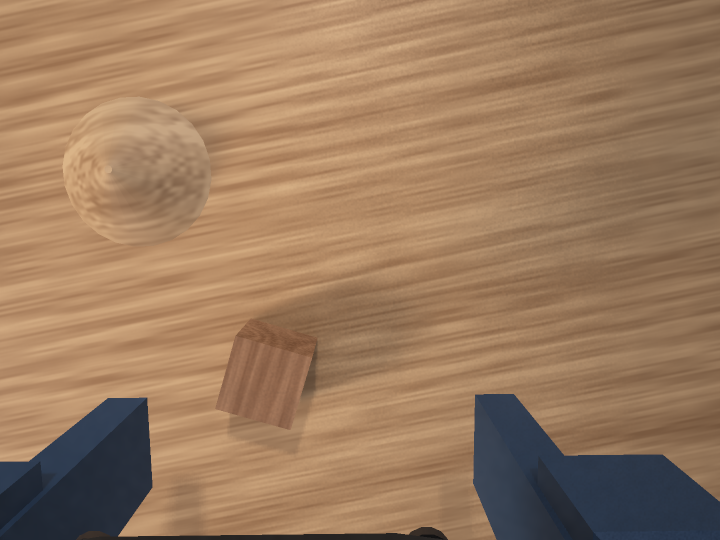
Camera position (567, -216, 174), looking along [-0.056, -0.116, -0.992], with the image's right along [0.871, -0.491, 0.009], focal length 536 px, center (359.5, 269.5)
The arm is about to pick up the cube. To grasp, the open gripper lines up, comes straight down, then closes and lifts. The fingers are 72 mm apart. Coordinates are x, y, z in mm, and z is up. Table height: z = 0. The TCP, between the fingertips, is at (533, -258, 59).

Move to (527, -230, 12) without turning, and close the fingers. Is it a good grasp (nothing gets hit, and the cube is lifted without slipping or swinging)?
No.

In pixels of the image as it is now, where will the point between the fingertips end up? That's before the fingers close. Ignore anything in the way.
(261, 303)

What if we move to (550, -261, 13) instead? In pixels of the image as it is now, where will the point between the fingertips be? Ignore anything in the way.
(377, 355)

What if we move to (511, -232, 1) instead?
(228, 326)

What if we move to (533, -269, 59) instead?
(336, 477)
